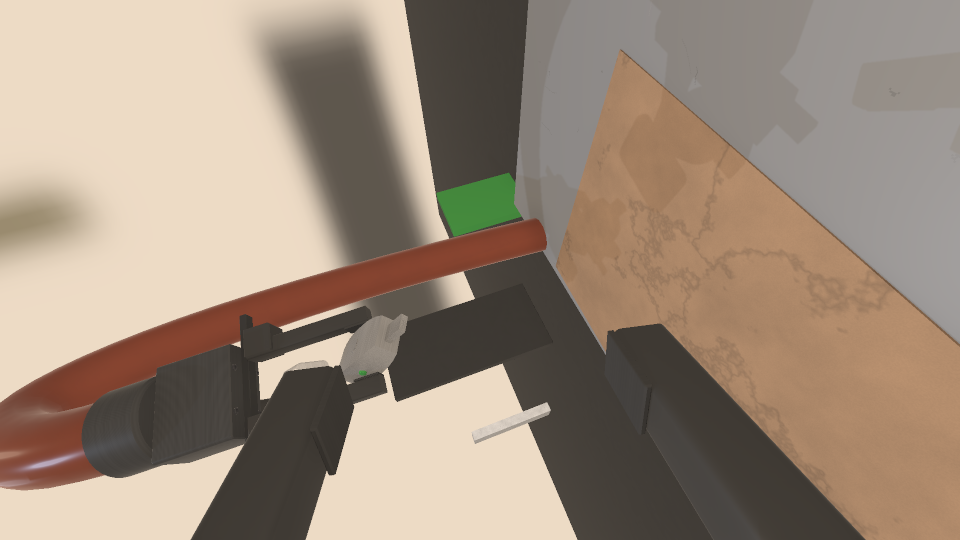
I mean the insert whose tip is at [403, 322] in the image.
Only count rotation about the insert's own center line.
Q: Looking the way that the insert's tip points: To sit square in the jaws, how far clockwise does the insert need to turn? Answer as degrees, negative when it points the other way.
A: 26

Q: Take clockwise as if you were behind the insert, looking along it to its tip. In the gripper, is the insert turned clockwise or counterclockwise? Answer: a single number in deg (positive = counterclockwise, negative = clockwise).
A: 26

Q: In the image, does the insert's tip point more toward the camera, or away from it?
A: Toward

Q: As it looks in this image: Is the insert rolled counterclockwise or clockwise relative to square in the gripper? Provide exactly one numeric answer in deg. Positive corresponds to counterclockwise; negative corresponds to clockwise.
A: -26

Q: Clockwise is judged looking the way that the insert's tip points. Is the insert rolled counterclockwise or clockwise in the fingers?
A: Counterclockwise
